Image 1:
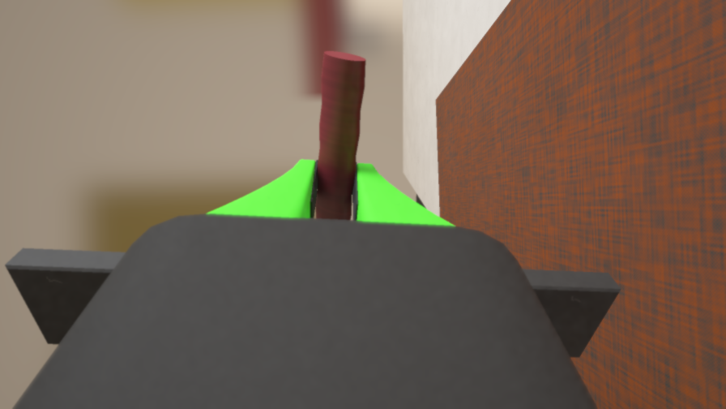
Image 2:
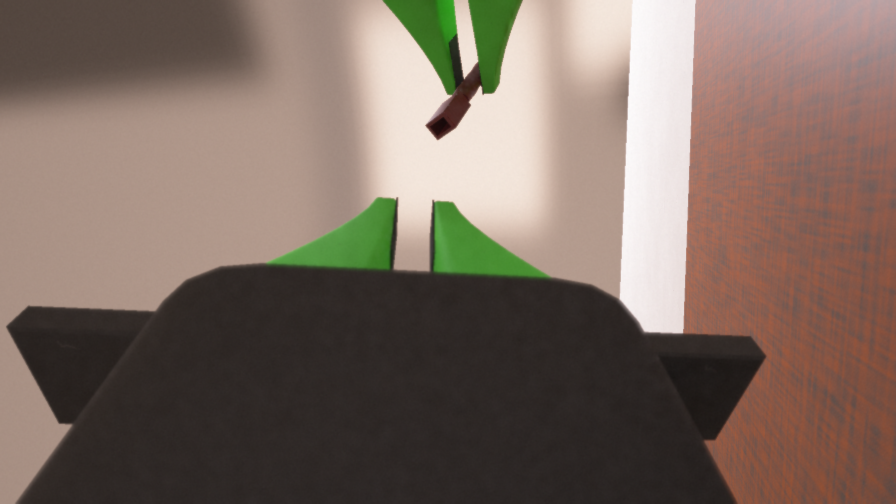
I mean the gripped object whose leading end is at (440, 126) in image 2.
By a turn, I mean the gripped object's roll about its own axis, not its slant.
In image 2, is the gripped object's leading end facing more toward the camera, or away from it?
Toward
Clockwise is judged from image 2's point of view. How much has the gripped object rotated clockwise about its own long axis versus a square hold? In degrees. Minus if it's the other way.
-32
